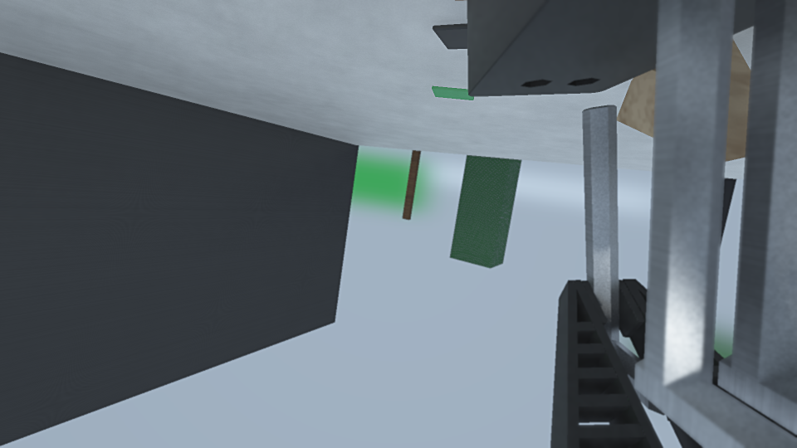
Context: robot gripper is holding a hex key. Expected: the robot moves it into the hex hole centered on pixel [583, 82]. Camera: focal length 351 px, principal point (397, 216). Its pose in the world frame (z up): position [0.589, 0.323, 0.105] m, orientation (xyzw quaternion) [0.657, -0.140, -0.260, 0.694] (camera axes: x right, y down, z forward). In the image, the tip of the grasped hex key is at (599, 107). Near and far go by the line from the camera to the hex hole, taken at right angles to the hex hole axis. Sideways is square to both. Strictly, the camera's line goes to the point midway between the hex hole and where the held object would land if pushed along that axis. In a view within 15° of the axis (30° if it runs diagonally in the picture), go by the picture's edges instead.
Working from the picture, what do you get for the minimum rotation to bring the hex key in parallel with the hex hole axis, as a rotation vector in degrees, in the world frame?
[-5, -2, 1]
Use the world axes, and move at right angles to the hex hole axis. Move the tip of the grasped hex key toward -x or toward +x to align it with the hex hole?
-x
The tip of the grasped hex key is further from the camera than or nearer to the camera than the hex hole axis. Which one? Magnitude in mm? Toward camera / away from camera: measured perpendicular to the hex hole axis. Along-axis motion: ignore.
Nearer, 8 mm
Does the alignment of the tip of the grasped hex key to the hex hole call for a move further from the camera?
Yes
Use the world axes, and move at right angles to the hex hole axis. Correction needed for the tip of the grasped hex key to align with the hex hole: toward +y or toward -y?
-y
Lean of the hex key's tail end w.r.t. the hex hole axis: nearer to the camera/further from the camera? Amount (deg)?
Further, 5°
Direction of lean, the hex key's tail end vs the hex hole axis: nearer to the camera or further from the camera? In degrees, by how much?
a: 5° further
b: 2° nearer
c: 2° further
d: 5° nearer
a
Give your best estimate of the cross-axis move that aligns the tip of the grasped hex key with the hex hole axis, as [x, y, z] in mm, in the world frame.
[-5.0, -7.1, 0.0]
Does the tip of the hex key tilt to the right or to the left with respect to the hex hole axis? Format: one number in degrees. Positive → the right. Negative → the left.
-2
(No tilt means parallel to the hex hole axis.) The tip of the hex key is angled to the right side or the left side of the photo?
It is angled to the left side.
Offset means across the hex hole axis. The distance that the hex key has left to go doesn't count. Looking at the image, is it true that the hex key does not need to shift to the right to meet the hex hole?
Yes
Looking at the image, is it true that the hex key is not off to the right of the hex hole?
No
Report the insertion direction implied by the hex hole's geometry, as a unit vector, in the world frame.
[-0.15, 0.10, -0.98]
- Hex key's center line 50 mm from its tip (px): (602, 270)
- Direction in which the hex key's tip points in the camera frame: [-0.11, -0.98, -0.15]
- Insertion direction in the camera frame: [-0.03, -0.99, -0.10]
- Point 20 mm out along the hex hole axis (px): (582, 146)
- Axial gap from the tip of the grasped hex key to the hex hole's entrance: 10 mm
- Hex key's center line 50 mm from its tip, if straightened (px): (594, 273)
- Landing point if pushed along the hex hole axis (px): (599, 73)
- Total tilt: 5°
